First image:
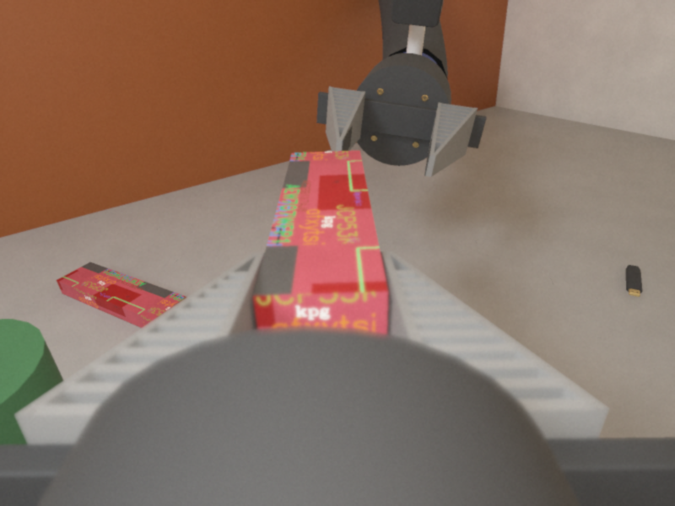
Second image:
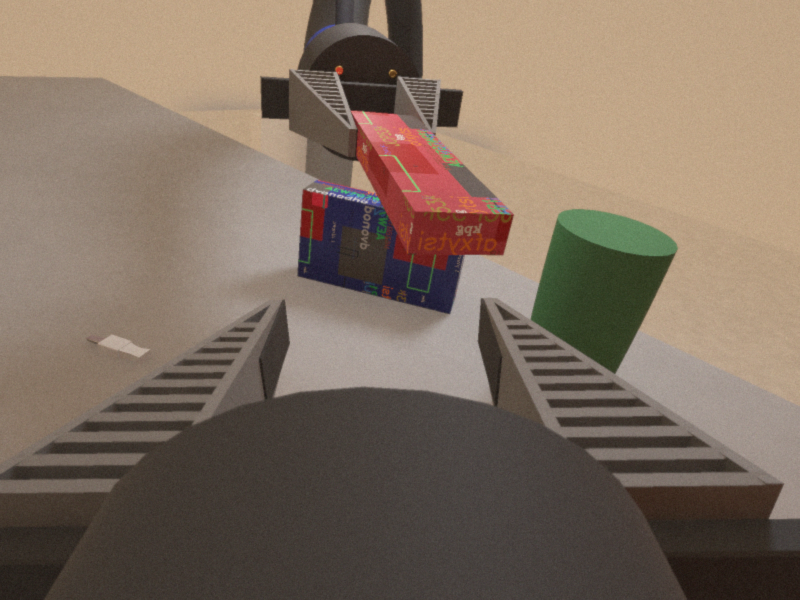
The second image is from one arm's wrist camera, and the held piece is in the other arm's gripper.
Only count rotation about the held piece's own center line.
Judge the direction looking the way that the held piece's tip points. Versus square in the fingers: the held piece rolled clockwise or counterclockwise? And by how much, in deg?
Counterclockwise, 2°
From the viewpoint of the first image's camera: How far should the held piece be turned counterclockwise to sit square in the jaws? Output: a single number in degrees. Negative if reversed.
-2
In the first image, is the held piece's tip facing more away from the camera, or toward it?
Away
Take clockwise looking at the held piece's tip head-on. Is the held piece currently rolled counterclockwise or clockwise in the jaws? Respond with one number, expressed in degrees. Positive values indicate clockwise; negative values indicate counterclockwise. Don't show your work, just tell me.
2
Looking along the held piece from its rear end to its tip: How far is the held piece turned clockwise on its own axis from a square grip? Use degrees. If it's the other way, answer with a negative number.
-2
